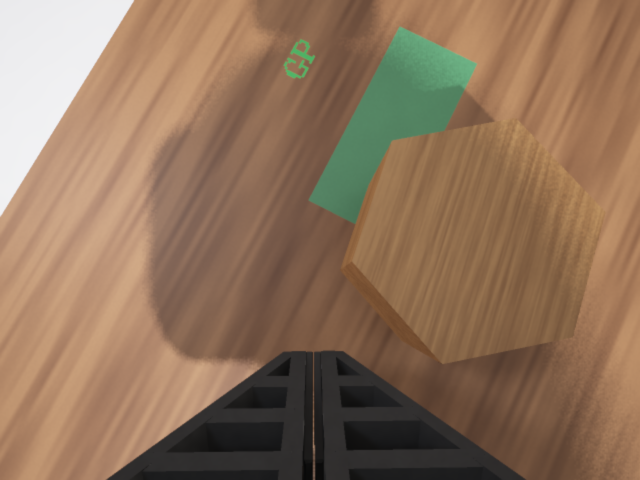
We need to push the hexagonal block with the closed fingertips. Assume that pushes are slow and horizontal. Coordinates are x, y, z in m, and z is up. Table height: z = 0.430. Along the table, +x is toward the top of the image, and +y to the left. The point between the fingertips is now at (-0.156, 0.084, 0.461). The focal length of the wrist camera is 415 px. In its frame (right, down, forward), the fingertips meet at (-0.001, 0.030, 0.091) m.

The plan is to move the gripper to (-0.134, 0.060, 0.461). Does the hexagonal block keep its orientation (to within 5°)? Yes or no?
Yes

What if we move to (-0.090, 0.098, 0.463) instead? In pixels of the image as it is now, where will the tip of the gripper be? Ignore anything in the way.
(251, 85)
